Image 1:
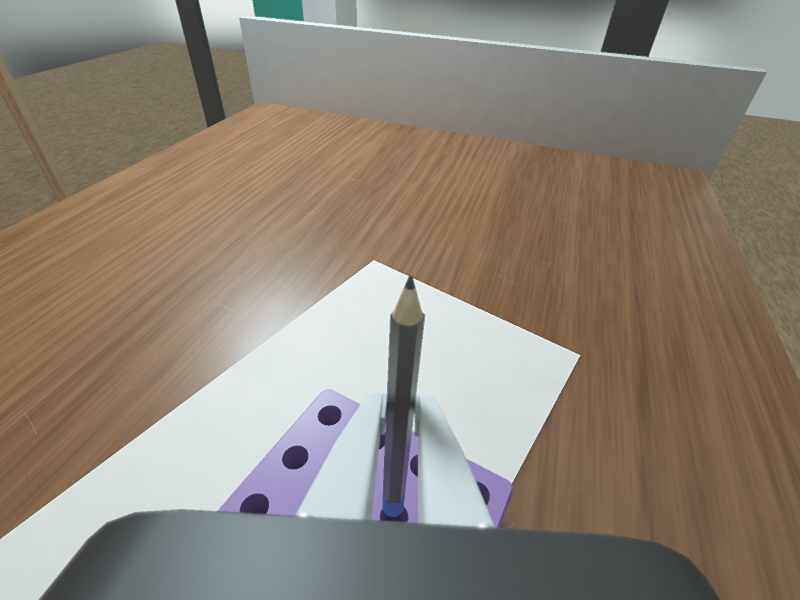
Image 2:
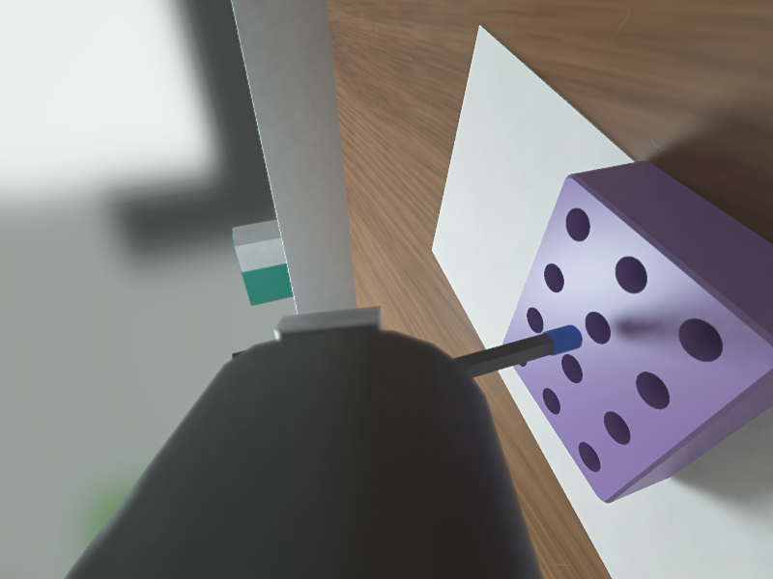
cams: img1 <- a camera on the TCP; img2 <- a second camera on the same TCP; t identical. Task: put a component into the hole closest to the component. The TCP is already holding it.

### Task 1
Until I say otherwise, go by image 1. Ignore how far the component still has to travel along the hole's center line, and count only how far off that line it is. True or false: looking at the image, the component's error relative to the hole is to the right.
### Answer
False
